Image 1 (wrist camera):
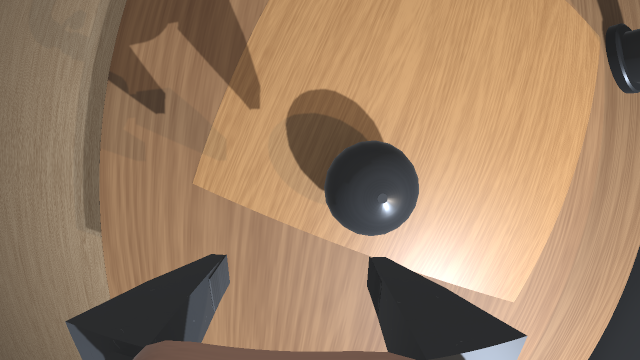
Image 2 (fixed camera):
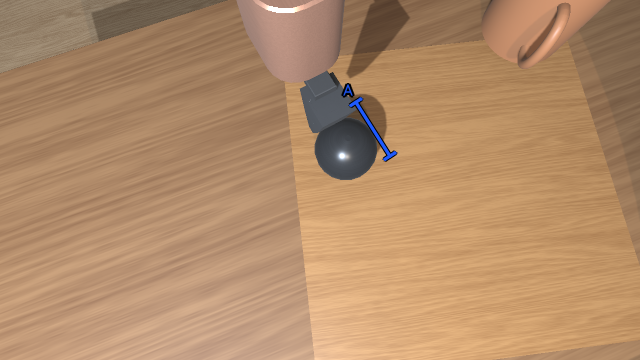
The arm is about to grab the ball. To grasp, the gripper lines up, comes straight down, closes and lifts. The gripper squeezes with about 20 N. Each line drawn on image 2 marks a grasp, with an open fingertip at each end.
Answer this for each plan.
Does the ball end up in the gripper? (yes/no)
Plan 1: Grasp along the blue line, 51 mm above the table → no
